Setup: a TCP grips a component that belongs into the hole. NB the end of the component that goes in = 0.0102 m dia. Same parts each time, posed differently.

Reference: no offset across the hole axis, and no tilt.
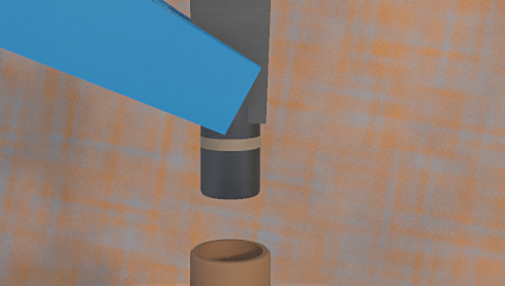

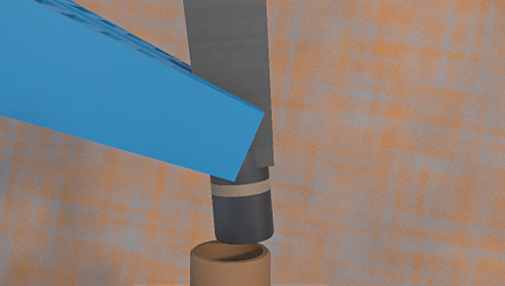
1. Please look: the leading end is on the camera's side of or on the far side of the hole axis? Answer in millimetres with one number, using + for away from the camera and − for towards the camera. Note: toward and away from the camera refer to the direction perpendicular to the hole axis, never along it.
0.9
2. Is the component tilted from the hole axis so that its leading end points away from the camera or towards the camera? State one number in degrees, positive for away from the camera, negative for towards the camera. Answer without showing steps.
-2
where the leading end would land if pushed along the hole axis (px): (244, 249)

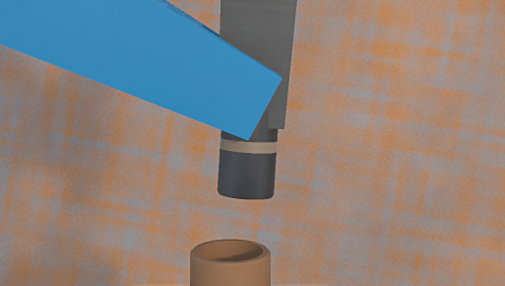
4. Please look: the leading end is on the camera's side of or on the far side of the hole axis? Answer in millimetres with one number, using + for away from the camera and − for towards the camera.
6.3
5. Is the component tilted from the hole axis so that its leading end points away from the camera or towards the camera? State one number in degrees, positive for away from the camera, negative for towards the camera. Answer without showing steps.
-4
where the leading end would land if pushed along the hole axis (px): (245, 239)

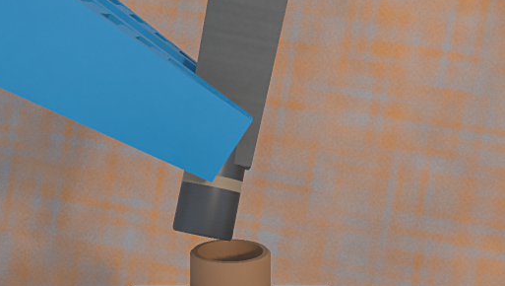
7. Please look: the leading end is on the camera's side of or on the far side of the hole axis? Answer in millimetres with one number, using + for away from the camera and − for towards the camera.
-2.3
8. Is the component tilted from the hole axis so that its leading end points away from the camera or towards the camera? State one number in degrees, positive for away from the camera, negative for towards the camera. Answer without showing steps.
-16
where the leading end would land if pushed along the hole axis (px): (201, 255)

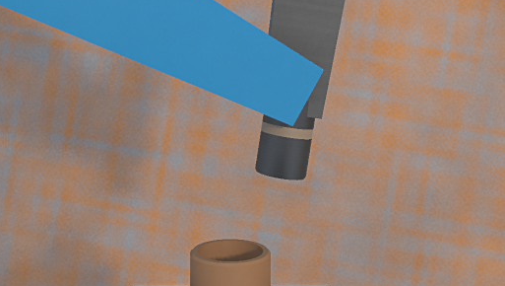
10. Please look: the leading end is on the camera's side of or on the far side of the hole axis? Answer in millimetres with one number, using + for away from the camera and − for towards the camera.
20.7
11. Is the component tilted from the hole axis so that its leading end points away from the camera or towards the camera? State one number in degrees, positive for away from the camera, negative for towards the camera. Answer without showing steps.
-2
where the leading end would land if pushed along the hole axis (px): (279, 217)

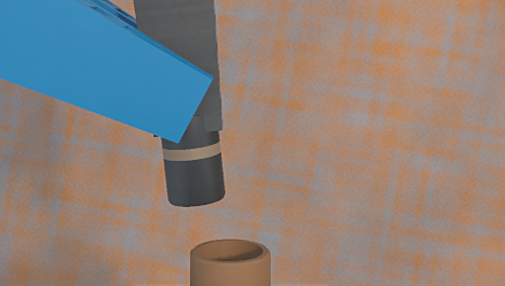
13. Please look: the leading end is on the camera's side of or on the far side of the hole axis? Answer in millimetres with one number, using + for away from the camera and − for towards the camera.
4.7
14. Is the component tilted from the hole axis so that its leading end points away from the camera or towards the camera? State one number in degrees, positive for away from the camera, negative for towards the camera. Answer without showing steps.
1
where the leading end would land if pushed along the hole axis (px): (197, 242)

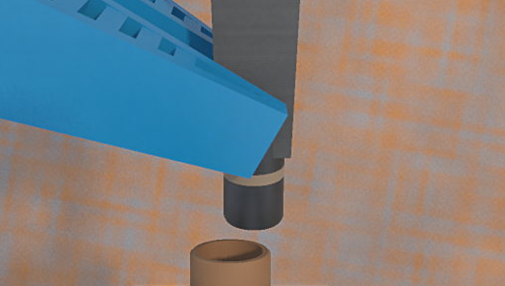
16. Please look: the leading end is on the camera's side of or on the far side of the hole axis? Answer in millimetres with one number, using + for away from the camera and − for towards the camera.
0.3
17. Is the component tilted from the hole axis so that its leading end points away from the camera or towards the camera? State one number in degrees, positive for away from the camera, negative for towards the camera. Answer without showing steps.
12
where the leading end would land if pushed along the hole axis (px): (253, 250)

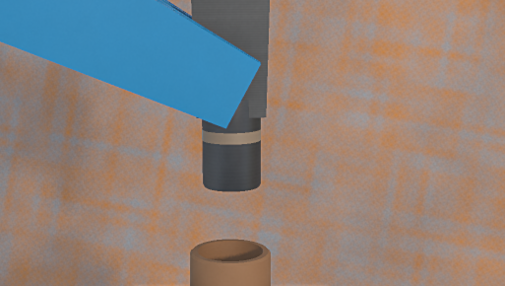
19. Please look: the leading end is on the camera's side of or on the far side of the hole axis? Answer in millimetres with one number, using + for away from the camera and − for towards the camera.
3.3
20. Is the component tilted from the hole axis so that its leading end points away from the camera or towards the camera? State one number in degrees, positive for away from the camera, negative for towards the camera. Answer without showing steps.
0
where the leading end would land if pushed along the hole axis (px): (231, 244)
